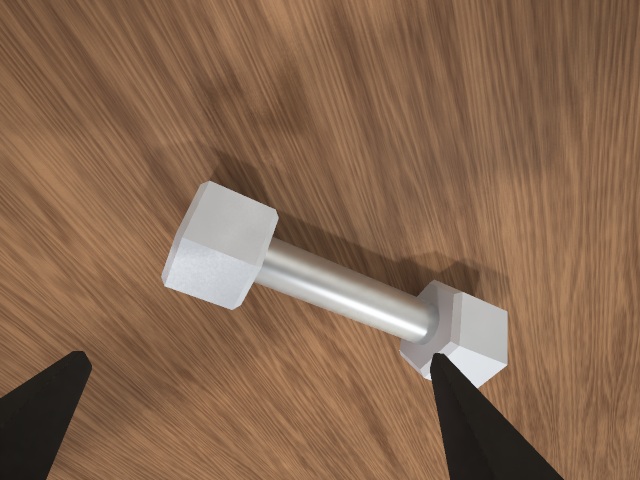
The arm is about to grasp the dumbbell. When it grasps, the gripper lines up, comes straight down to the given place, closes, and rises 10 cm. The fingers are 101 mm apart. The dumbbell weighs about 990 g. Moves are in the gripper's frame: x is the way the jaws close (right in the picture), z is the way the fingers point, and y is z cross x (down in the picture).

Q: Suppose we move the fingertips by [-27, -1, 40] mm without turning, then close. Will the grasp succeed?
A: No

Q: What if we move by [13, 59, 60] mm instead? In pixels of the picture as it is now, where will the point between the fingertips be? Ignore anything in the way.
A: [311, 336]

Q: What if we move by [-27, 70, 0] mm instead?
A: [209, 470]

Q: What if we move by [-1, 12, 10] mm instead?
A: [265, 357]

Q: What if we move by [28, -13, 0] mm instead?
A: [357, 330]

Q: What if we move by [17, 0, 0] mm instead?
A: [316, 360]

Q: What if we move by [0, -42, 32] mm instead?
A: [261, 182]

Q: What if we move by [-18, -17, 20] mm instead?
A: [205, 271]
